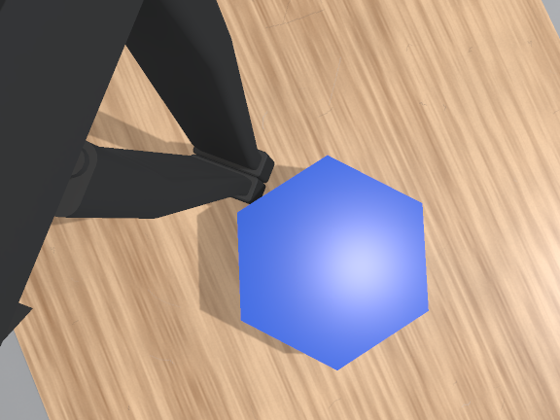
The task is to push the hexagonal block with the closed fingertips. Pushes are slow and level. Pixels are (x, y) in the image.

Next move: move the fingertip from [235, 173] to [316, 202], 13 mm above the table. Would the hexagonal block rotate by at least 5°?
Yes.
